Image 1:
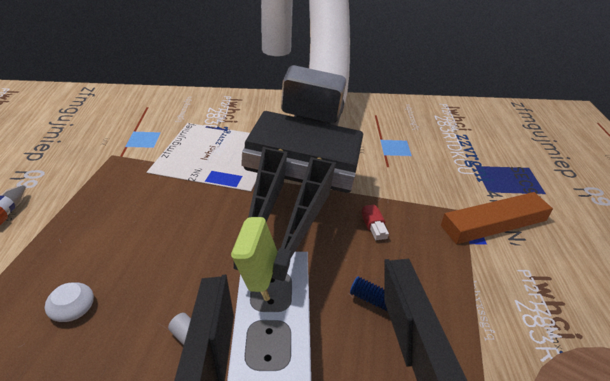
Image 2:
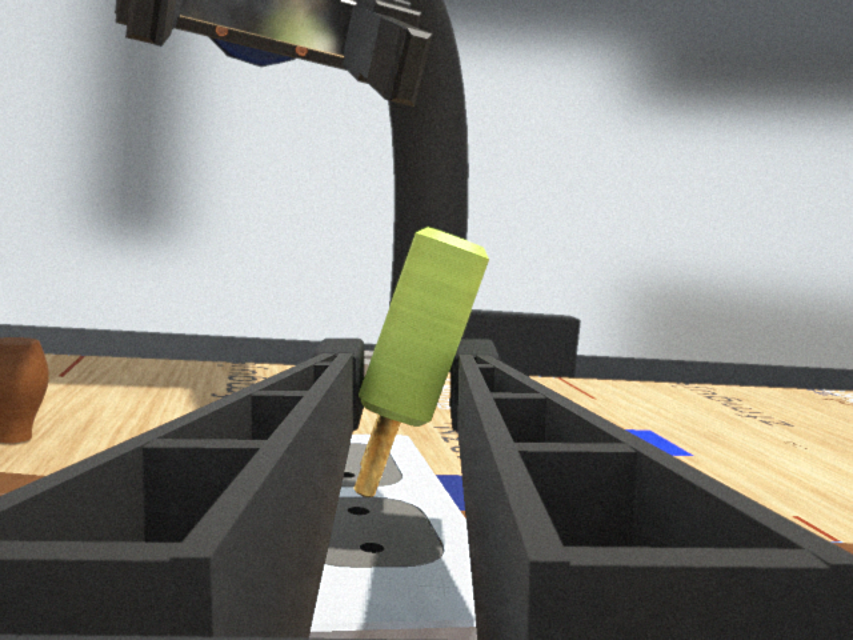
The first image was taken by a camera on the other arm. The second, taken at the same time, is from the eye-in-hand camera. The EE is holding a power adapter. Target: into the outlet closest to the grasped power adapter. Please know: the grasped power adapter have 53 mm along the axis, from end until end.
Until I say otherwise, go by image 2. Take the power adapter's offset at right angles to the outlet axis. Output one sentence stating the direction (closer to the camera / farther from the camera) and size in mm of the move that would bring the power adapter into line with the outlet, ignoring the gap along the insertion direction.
Move it 3.8 mm closer to the camera.
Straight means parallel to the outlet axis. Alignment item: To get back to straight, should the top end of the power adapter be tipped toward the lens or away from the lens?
The top end should be tipped 3° toward the lens.
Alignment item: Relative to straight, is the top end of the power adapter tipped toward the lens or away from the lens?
The top end is tipped 3° away from the lens.
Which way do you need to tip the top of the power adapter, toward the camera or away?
toward
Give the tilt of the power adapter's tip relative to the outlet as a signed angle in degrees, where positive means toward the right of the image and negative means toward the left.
-15°
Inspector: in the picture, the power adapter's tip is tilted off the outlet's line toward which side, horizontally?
Left
